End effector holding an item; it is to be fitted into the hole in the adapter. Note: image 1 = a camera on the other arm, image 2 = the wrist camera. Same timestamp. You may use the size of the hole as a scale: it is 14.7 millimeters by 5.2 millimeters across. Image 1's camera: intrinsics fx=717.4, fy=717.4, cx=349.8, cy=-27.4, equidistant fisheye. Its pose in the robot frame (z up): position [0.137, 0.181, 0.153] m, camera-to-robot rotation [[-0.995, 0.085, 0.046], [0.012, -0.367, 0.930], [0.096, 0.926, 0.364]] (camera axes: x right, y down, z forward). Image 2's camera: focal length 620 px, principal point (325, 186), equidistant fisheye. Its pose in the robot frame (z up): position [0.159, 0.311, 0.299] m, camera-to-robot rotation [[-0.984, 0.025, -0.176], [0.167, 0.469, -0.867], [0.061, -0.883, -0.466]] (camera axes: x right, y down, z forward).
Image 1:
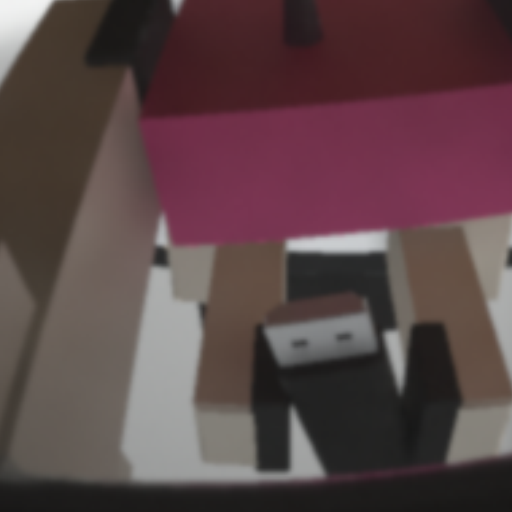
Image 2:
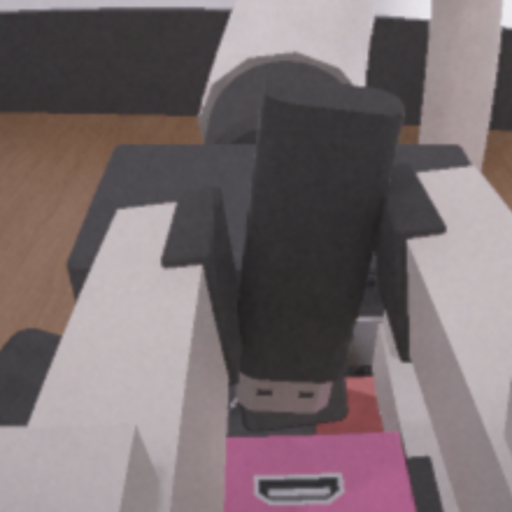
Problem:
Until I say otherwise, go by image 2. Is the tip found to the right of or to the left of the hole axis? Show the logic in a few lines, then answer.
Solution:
Tip at (281, 402), hole at (299, 489)
Gap along the axis ≈ 25.1 mm
Pushed straight in, it lands at (282, 492)
Its miss has a component of 16.7 px to the left
Scale that way ≈ 5.53 px/mm
Offset = 16.7 / 5.53 = 3.0 mm
Answer: left
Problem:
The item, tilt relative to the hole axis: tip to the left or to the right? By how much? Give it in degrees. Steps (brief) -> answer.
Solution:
Tip at (281, 402)
30 mm back along its center line: (309, 238)
If it were straight, that would be at (281, 238)
The difference has a component of 28.5 px to the right
At about 8.0 px/mm, that's 28.5 / 8.0 = 3.6 mm
Its rear end leans asin(3.6 / 30) = 7° that way, so its tip points to the left
Answer: left, 7°
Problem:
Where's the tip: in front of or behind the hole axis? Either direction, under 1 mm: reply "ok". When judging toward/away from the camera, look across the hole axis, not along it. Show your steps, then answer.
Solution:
Image 2: tip at (281, 402), hole at (299, 489)
Image 1: tip at (314, 308), hole at (318, 162)
Let g be the gap along the axis, d the offset away from image 2's camera, and s the offset to the right in image 2
s ≈ -3.0 mm
In image 2 it looks 13.5 mm out along the axis: 0.56 g + 0.83 d + 0.02 s = 13.5
In image 1 it looks 20.0 mm out along the axis: 0.81 g + 0.59 d - 0.01 s = 20.0
Solving: g = 25.1 mm, d = -0.6 mm
Answer: ok
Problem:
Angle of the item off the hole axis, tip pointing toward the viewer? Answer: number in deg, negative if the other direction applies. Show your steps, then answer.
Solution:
Tip at (281, 402)
30 mm back along its center line: (309, 238)
If it were straight, that would be at (281, 238)
The difference has a component of 2.2 px away from the viewer
At about 4.31 px/mm, that's 2.2 / 4.31 = 0.5 mm
Its rear end leans asin(0.5 / 30) = 1° that way, so its tip points toward the viewer
Answer: 1
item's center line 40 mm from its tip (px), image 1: (367, 453)
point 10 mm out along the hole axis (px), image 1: (326, 227)
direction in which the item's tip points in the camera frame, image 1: [-0.20, -0.92, -0.35]
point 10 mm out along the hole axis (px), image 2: (299, 457)
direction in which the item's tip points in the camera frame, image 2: [-0.16, 0.88, 0.44]
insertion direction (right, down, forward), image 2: [-0.04, 0.88, 0.46]
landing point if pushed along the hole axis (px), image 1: (291, 162)
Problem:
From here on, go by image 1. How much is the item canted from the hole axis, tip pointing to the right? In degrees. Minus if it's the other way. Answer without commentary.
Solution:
-7
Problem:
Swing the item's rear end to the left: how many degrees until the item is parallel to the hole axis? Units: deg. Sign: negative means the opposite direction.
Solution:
7
